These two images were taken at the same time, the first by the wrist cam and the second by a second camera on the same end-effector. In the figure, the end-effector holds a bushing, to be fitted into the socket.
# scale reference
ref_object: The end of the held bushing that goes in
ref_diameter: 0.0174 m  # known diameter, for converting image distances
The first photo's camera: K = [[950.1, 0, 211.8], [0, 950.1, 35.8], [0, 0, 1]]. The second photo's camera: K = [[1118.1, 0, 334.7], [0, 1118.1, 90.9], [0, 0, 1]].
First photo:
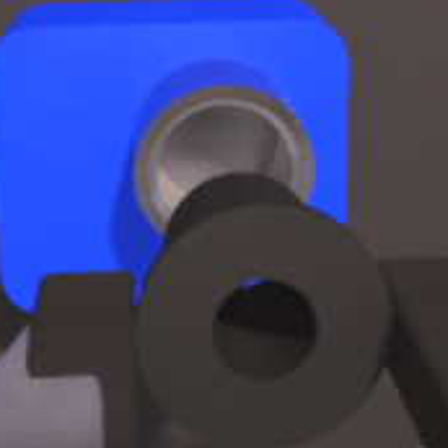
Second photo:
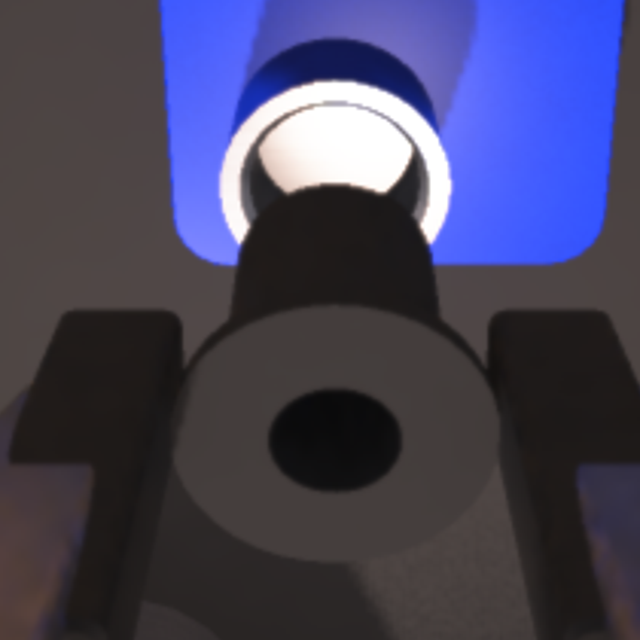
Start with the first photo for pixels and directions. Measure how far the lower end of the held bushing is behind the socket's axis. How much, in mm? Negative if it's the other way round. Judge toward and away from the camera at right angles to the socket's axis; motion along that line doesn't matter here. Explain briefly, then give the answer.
The first photo: leading end at (240, 246), socket at (224, 173)
The second photo: leading end at (335, 267), socket at (334, 190)
Let g be the gap along the axis, d the offset away from the first photo's camera, and s the offset to the right in the first photo
s ≈ -0.4 mm
In the first photo it looks 8.4 mm out along the axis: 0.35 g + 0.94 d = 8.4
In the second photo it looks 6.9 mm out along the axis: 0.43 g - 0.88 d + 0.21 s = 6.9
Solving: g = 19.6 mm, d = 1.6 mm
So: 1.6
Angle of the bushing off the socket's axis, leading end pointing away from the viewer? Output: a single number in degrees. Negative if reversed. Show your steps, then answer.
If it were straight, the bushing would be seen about 25° from end-on
It's seen about 21° from end-on
Its rear end leans 25 - 21 = 4° toward the viewer, so its leading end points away from the viewer
So: 4
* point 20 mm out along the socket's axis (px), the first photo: (240, 233)
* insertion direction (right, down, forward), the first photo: [-0.08, -0.20, 0.98]
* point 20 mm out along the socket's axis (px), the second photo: (334, 287)
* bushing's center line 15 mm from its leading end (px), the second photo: (335, 377)
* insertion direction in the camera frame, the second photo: [0.00, -0.35, 0.94]
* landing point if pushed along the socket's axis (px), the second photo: (335, 175)
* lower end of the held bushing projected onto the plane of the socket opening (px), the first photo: (224, 185)
